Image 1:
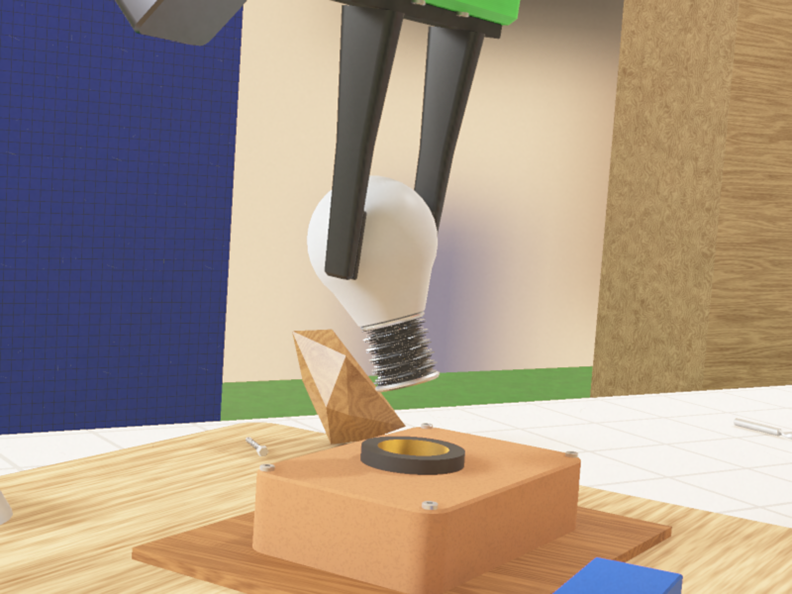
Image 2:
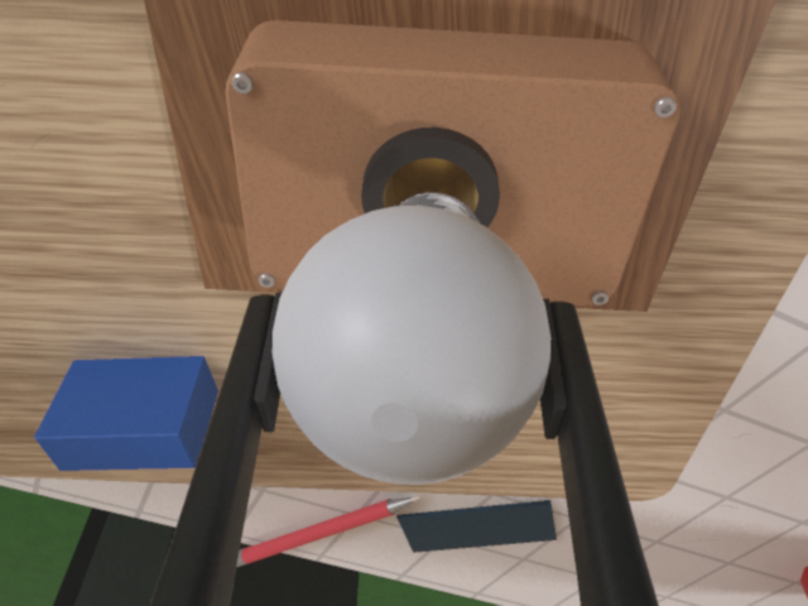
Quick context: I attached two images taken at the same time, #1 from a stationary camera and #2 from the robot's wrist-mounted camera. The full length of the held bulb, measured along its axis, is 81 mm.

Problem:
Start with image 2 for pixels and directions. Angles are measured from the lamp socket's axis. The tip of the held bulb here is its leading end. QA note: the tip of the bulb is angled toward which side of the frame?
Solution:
Right
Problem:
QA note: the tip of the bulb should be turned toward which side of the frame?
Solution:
Left
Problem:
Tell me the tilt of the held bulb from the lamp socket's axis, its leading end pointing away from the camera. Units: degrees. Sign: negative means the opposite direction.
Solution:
18
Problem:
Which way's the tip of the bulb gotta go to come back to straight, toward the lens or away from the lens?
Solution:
Toward
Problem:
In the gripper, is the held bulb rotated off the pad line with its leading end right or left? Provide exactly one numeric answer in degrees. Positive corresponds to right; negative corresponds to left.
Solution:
5
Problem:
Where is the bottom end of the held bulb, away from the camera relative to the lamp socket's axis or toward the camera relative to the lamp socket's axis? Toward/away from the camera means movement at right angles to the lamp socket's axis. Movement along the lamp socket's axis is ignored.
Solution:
toward
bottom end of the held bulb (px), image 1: [408, 383]
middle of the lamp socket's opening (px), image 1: [413, 447]
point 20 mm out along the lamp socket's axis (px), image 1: [416, 395]
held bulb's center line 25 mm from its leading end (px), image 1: [392, 320]
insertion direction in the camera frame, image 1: [-0.07, 0.99, 0.11]
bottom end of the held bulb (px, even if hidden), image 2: [433, 238]
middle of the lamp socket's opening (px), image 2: [430, 199]
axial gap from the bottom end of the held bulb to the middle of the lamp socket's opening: 24.0 mm
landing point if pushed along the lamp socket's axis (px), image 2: [432, 186]
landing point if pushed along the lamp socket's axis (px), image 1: [403, 445]
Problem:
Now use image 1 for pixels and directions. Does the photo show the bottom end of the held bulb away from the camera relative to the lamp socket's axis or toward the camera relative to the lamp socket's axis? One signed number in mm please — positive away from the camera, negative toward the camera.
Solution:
2.5
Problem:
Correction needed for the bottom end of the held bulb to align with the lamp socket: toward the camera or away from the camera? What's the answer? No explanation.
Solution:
toward
